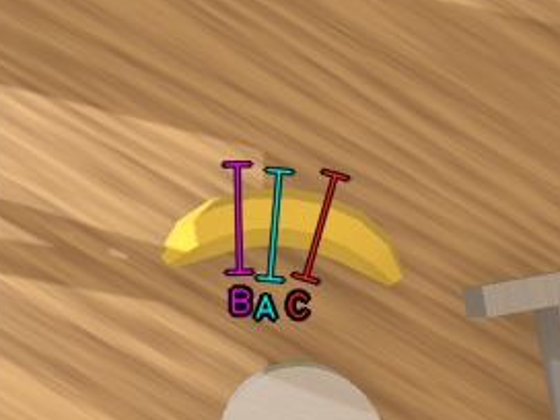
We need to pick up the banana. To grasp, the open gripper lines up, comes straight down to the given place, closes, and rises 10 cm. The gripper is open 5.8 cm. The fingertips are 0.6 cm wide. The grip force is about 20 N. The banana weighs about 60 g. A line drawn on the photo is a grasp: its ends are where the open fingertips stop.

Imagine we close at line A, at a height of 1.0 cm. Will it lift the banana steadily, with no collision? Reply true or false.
true
